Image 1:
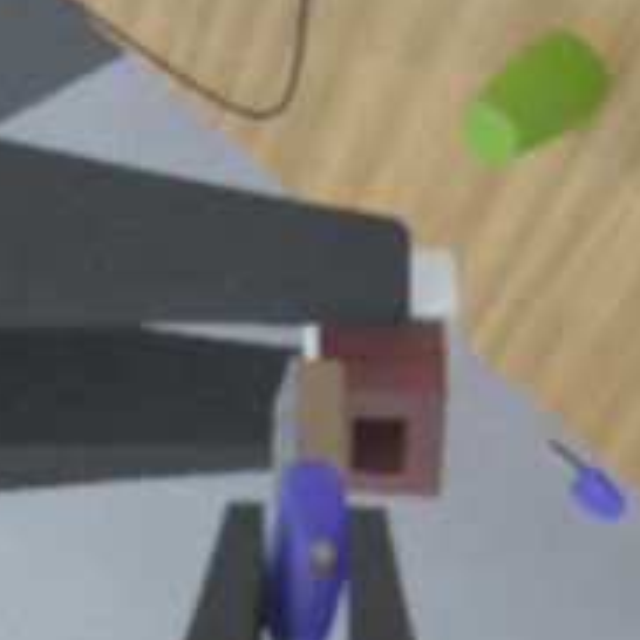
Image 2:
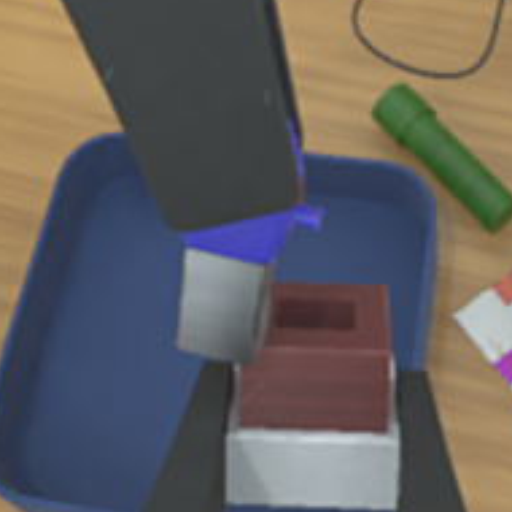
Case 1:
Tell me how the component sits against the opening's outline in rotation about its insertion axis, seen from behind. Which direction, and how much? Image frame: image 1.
Clockwise, 12 degrees
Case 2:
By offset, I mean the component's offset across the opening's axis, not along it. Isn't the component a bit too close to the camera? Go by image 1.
Yes
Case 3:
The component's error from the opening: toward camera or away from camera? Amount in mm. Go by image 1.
Toward camera, 12.3 mm.
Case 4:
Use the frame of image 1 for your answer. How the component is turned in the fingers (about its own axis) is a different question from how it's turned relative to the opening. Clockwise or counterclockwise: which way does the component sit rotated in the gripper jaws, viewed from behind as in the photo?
Clockwise
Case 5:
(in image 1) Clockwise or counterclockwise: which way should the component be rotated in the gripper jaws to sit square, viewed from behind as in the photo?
Counterclockwise
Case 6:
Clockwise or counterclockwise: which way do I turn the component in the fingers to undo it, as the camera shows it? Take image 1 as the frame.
counterclockwise
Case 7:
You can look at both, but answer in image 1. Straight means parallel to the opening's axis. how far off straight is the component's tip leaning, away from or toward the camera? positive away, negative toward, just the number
-5°
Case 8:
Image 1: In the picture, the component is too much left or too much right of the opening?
Too much left
